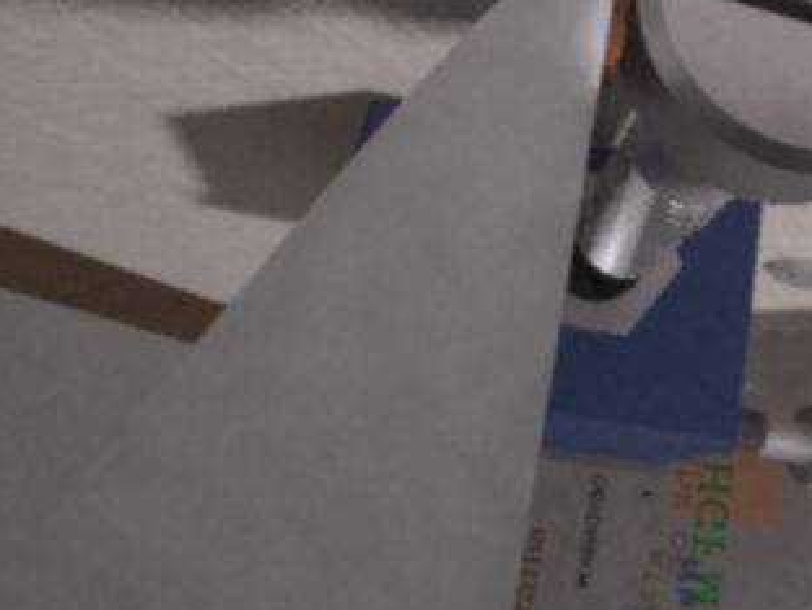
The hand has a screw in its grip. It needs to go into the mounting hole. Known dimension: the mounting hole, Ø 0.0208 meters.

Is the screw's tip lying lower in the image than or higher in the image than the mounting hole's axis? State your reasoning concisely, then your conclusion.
Tip at (624, 229), mounting hole at (597, 248)
Gap along the axis ≈ 6.1 mm
Pushed straight in, it lands at (618, 237)
Its miss has a component of 13.4 px up in the image
Scale that way ≈ 4.94 px/mm
Offset = 13.4 / 4.94 = 2.7 mm
=> higher
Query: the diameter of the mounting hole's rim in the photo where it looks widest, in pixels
104 px
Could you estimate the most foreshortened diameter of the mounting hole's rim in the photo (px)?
102 px
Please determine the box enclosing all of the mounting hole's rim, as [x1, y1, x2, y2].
[545, 198, 647, 302]
